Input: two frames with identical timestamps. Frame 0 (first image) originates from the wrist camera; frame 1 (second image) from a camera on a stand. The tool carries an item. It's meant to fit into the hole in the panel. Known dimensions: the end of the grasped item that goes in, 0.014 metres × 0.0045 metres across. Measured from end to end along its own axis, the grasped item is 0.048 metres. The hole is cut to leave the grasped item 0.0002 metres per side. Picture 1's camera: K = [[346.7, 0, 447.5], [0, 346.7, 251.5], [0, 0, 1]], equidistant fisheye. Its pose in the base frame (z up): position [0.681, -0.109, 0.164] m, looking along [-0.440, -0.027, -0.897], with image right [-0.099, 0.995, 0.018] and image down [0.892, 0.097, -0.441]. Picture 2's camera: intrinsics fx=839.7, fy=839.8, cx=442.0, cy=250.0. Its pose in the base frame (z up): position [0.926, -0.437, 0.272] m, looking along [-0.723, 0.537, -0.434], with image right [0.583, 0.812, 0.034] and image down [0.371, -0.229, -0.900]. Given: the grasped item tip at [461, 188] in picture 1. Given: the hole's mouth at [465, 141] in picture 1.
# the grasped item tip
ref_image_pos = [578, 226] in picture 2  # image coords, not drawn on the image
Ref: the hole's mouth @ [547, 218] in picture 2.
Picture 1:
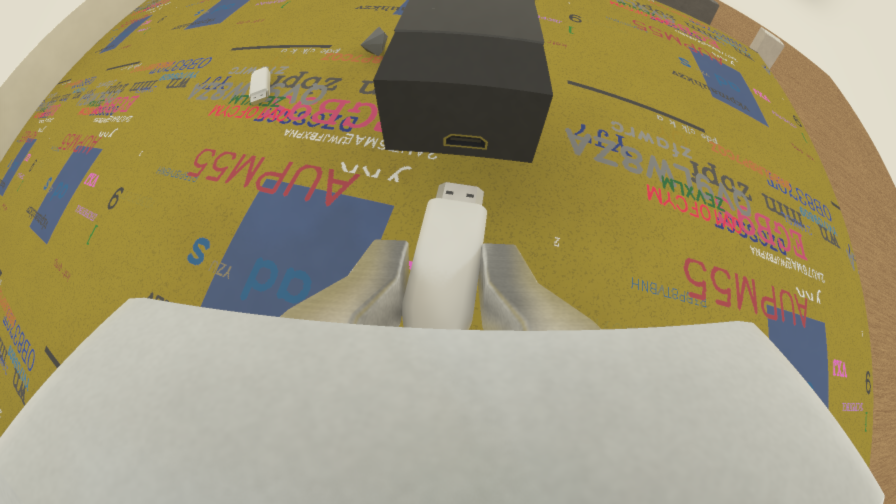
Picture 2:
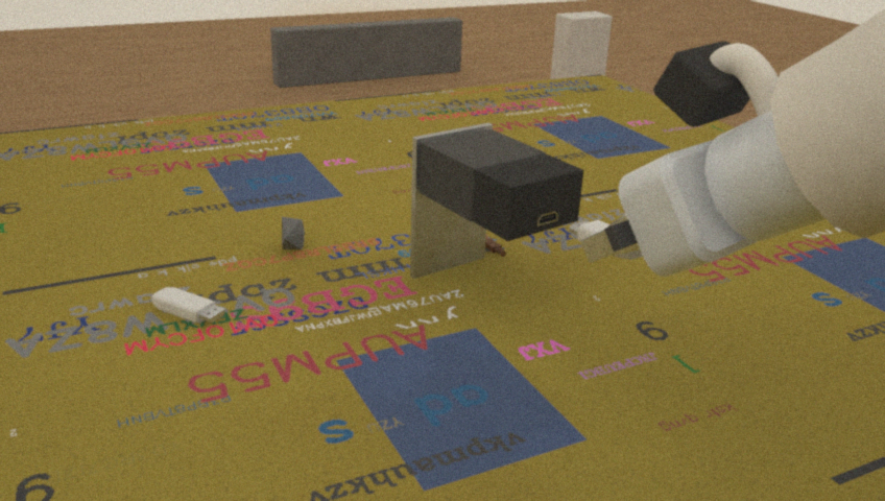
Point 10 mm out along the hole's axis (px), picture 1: [463, 161]
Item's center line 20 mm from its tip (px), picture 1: [451, 241]
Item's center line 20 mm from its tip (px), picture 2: [601, 235]
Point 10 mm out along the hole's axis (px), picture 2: [559, 224]
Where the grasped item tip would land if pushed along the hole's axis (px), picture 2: [548, 211]
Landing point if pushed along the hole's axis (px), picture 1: [466, 132]
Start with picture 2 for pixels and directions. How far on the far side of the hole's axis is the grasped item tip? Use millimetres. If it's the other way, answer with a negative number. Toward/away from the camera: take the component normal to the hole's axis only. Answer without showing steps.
-2.2
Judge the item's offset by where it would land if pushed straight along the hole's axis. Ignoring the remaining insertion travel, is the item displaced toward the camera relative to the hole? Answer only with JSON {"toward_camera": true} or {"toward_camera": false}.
{"toward_camera": true}
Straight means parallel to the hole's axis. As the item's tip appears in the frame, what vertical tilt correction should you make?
Tip tilted up
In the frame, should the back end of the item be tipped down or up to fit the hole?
down
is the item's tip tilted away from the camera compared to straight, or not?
yes
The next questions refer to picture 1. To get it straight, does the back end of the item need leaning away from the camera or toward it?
Away from the camera
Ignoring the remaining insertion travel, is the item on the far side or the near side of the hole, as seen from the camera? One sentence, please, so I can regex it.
It is on the near side.
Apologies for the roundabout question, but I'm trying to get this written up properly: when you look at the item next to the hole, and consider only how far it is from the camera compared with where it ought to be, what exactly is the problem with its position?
It's too close to the camera
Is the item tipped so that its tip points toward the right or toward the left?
Its tip points toward the right.
